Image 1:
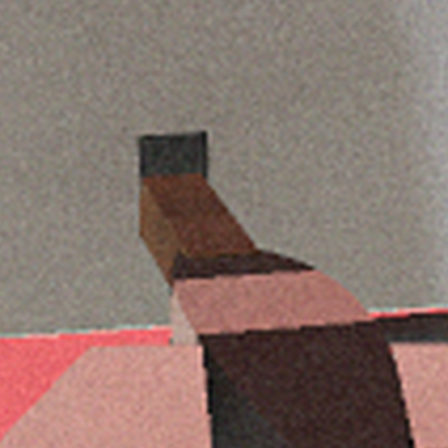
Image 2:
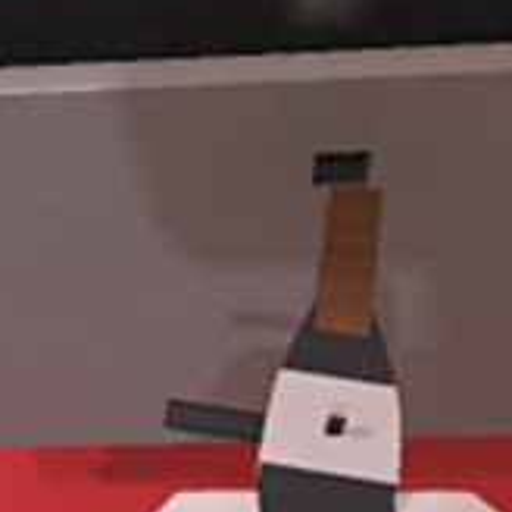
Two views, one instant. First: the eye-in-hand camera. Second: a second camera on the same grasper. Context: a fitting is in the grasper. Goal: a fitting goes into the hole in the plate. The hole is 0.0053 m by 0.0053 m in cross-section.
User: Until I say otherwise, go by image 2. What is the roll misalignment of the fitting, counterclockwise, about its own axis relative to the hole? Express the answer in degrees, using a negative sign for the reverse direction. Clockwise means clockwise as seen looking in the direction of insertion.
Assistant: -4.2
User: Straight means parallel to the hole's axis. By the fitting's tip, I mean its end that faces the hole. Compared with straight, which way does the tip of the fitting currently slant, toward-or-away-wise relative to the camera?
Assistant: Away from the camera
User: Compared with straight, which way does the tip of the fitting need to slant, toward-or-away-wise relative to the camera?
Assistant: Toward the camera
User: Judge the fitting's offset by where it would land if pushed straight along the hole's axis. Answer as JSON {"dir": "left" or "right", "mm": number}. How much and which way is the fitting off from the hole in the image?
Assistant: {"dir": "right", "mm": 0.9}
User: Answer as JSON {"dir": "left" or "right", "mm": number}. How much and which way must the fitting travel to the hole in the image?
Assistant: {"dir": "left", "mm": 0.9}
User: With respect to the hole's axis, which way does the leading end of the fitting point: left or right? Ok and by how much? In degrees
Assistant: 9.7° right
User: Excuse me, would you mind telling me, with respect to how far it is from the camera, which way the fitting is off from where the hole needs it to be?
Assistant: Too near the camera
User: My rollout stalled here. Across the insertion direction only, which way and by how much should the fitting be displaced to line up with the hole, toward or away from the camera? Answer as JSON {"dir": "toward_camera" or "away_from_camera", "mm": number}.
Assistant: {"dir": "away_from_camera", "mm": 1.2}
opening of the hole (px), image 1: (174, 166)
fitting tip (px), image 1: (169, 203)
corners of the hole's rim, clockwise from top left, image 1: (138, 137), (206, 132), (209, 196), (142, 201)
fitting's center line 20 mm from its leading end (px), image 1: (245, 316)
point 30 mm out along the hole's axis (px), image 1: (208, 338)
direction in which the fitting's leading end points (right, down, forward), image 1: [-0.17, -0.25, 0.95]
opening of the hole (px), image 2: (341, 168)
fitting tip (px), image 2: (353, 198)
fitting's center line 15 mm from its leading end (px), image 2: (338, 340)
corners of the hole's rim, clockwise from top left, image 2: (315, 153), (371, 151), (366, 183), (312, 185)
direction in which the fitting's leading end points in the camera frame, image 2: [0.17, -0.85, 0.50]
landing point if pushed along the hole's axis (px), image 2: (349, 160)
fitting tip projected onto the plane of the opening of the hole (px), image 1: (166, 183)
